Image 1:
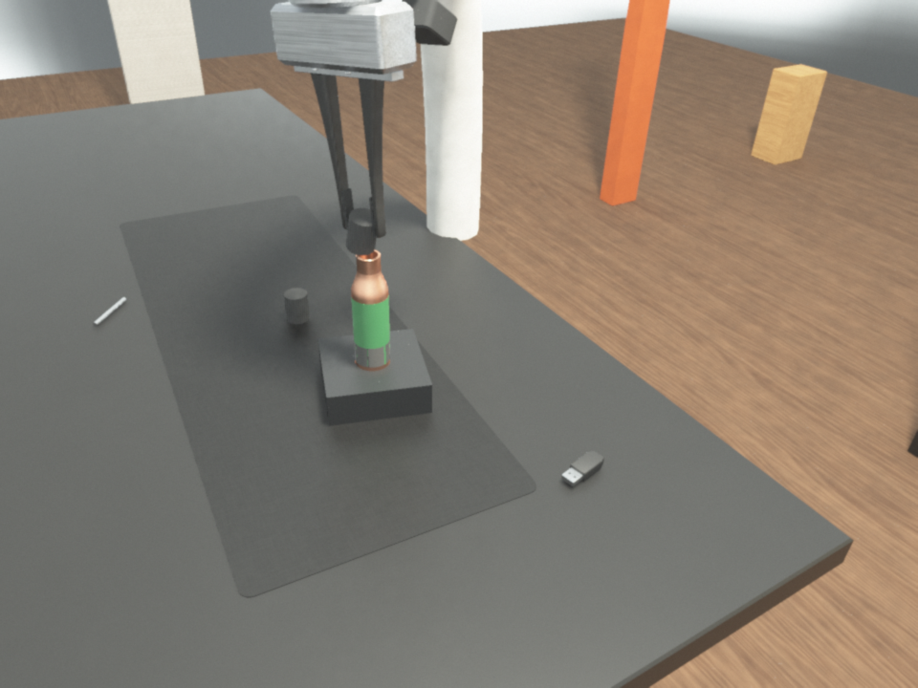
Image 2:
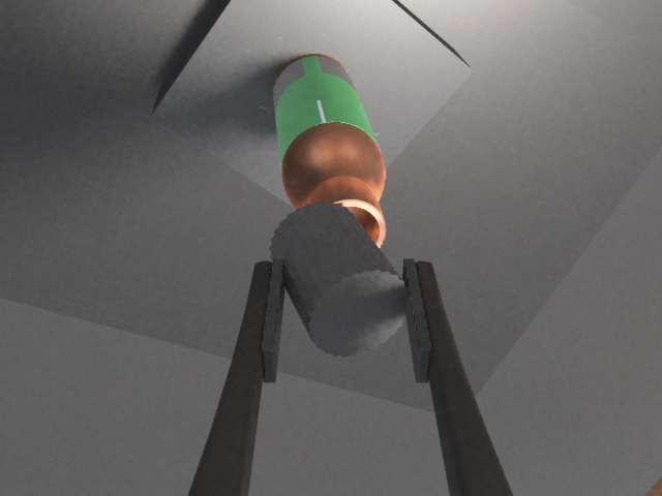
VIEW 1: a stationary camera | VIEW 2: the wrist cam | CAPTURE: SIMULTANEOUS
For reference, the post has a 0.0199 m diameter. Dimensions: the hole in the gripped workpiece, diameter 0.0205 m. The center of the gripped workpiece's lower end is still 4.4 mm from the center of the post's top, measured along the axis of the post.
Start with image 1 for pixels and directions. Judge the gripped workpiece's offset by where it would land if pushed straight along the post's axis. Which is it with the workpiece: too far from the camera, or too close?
Too far from the camera, 6.8 mm.

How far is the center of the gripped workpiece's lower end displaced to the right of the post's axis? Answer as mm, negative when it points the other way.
-6.0

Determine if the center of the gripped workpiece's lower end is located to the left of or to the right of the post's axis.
left

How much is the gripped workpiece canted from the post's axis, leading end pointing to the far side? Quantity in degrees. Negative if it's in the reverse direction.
12

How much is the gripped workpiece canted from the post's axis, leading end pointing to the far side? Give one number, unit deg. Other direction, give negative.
12

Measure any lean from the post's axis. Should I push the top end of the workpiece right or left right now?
Left

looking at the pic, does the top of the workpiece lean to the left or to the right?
right
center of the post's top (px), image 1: [368, 254]
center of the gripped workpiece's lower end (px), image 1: [360, 246]
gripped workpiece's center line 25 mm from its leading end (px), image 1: [363, 221]
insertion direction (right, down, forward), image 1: [-0.03, 0.83, 0.56]
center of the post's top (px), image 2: [348, 233]
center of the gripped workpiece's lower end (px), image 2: [315, 242]
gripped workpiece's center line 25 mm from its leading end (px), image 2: [352, 302]
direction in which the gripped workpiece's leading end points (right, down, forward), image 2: [-0.35, -0.54, 0.77]
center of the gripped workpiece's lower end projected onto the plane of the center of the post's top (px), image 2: [313, 233]
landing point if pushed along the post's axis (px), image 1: [360, 251]
